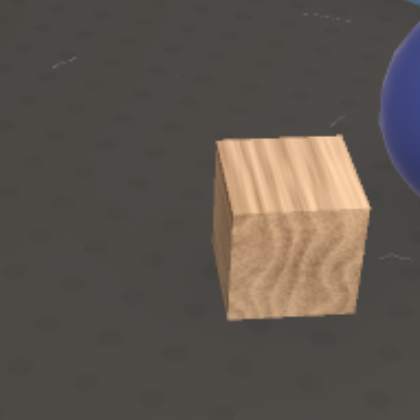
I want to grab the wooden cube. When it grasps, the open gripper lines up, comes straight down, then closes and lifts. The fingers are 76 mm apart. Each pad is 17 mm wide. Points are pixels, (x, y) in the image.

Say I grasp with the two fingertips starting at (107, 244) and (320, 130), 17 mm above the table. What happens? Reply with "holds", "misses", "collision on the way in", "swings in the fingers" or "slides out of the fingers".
slides out of the fingers
